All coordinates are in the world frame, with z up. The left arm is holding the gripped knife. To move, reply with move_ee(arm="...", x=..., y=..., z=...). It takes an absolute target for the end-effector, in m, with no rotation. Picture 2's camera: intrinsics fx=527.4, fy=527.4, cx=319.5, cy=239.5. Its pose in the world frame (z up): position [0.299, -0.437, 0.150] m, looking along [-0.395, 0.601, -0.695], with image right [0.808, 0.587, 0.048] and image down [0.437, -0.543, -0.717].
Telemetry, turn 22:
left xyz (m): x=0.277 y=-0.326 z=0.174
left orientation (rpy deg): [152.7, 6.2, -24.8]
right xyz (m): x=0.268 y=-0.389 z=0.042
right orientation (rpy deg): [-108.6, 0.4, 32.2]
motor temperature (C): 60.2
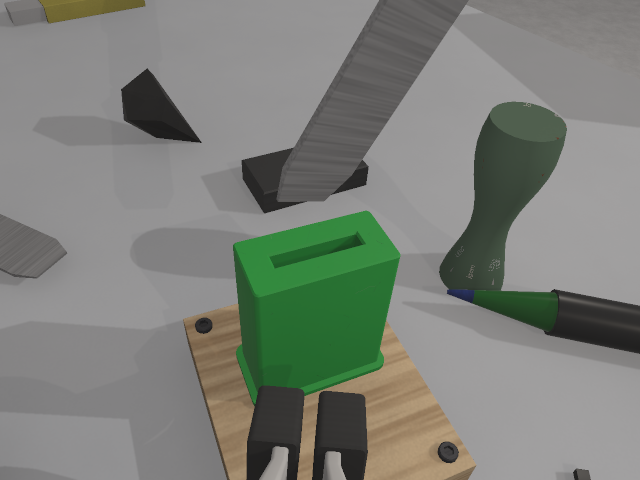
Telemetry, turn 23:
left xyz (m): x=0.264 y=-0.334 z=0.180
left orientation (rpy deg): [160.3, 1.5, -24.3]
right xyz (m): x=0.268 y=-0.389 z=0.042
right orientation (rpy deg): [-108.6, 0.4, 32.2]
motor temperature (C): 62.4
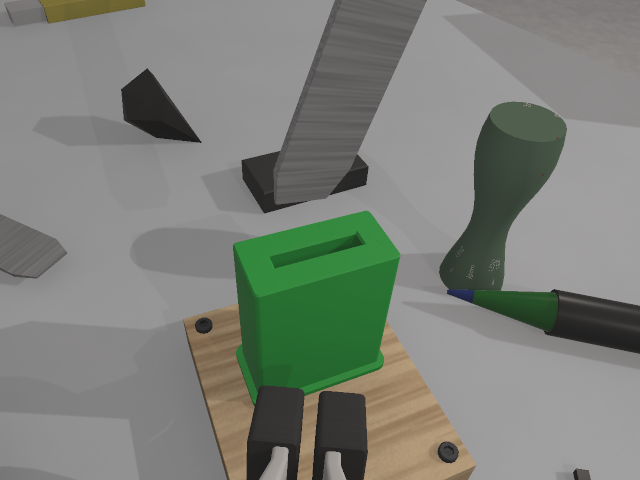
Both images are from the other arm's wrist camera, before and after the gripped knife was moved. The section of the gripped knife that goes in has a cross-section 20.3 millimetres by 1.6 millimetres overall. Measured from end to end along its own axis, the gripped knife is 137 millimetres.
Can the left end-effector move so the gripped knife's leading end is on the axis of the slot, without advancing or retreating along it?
move_ee(arm="left", x=0.266, y=-0.330, z=0.180)
